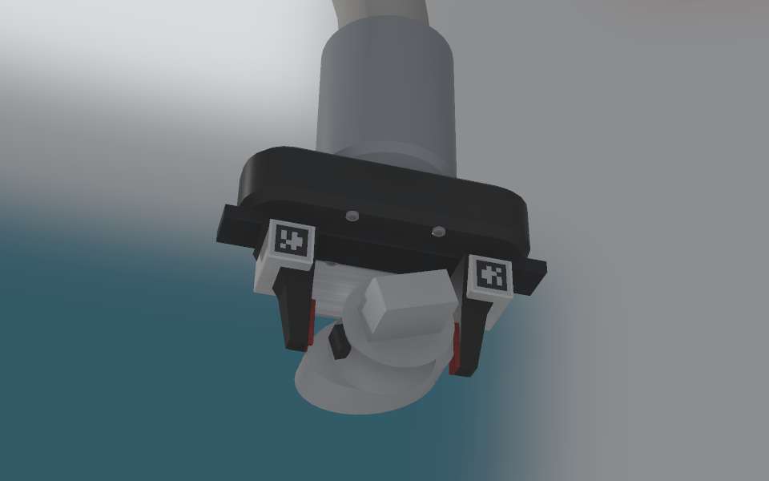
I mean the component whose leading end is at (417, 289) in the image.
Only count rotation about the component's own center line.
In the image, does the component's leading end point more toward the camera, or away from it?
toward
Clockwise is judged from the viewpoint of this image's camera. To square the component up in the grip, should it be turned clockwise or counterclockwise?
clockwise
